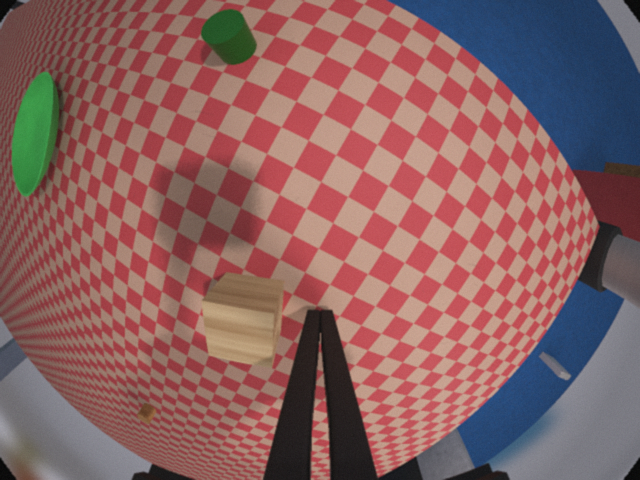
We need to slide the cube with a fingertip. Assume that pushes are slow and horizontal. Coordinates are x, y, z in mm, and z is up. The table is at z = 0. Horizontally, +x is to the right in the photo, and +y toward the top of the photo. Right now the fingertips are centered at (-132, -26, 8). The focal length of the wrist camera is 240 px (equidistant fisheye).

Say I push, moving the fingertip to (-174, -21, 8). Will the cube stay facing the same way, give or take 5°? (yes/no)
yes
